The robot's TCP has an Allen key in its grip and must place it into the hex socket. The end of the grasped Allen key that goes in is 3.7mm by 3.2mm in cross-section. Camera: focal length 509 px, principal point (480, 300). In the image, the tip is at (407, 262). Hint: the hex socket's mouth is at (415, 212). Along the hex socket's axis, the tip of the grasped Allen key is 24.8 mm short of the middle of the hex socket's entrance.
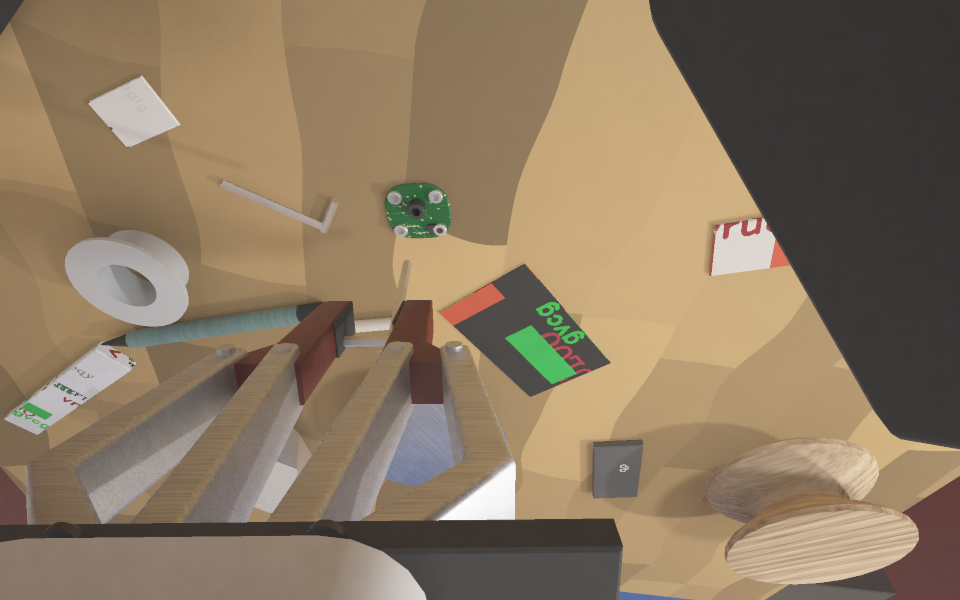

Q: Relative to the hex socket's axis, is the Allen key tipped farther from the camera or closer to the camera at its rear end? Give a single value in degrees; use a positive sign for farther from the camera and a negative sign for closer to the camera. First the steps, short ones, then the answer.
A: Tip at (407, 262)
20 mm back along its center line: (401, 293)
If it were straight, that would be at (399, 295)
The difference has a component of 2.2 px closer to the camera
At about 1.99 px/mm, that's 2.2 / 1.99 = 1.1 mm
Its rear end leans asin(1.1 / 20) = 3° that way, so its tip points farther from the camera
Answer: -3
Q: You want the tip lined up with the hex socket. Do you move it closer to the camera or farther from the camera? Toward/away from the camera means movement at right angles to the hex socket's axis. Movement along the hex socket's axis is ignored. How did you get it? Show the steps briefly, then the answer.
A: Tip at (407, 262), hex socket at (415, 212)
Gap along the axis ≈ 24.8 mm
Pushed straight in, it lands at (415, 228)
Its miss has a component of 15.7 px farther from the camera
Scale that way ≈ 1.93 px/mm
Offset = 15.7 / 1.93 = 8.1 mm
Answer: Closer
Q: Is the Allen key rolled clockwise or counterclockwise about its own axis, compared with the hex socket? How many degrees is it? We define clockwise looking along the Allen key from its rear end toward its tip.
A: Unclear from this view: somewhere between 31° clockwise and 1° counterclockwise. I'd look again from closer, or from another side.
